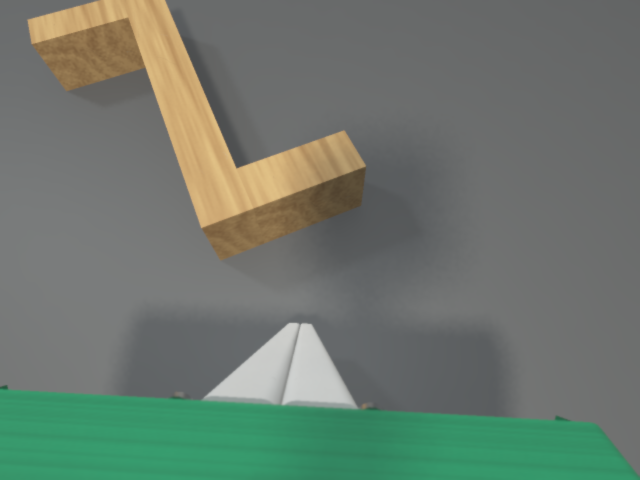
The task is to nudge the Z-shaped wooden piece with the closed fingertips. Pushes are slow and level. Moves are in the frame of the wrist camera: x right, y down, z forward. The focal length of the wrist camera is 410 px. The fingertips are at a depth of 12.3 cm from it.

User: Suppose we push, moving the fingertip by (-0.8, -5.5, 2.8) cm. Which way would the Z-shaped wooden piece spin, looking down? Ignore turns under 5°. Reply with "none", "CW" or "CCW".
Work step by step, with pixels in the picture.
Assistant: The push goes from (300, 346) to (282, 177).
In the picture, it goes mostly up.
The center of mass is at (186, 108). Projected to the push's height, it's at (189, 115).
The push's line passes right of the center of mass.
Pushing up, right of the center of mass, turns it counterclockwise.
Answer: CCW
